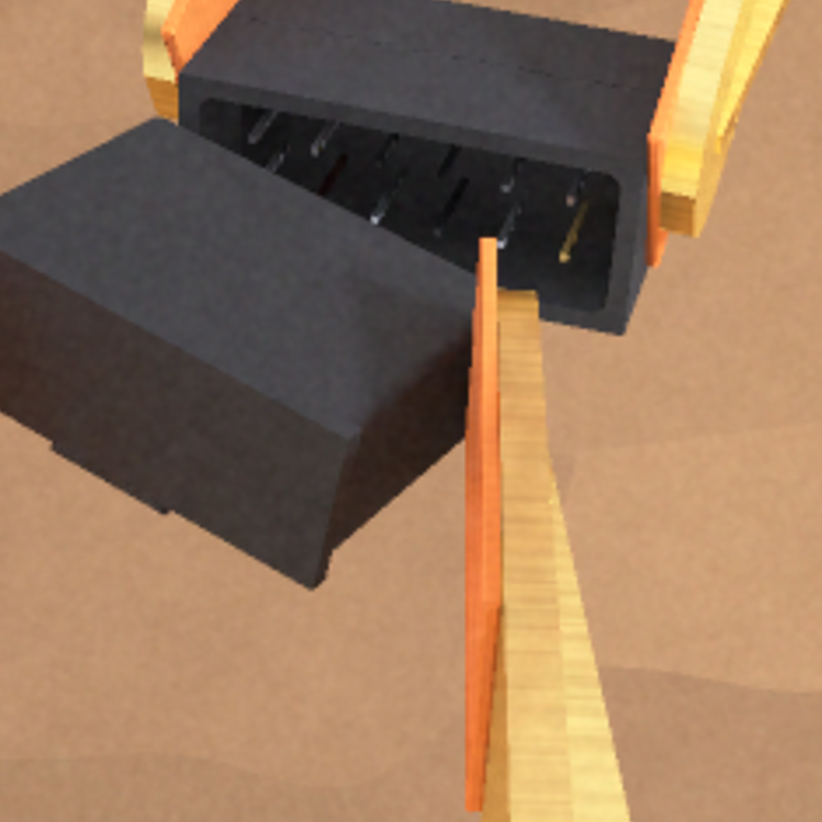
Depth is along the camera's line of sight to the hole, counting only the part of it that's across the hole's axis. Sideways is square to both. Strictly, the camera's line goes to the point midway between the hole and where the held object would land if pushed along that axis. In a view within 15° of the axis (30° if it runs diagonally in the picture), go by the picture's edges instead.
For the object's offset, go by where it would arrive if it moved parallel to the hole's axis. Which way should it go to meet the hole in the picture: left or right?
Right

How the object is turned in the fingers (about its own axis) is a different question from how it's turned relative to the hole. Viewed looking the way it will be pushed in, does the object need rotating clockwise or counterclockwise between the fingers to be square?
counterclockwise

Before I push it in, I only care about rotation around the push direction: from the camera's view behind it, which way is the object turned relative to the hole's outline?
Clockwise

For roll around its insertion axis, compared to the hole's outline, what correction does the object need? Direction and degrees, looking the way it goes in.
Counterclockwise 7.8°

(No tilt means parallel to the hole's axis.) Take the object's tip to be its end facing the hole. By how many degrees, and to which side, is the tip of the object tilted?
16.2° to the right

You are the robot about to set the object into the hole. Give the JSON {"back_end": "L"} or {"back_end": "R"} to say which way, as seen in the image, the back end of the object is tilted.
{"back_end": "L"}

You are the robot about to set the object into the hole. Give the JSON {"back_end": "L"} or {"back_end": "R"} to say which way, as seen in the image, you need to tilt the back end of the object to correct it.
{"back_end": "R"}

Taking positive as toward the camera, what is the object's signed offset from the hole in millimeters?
-5 mm

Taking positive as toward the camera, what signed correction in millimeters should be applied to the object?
+5 mm
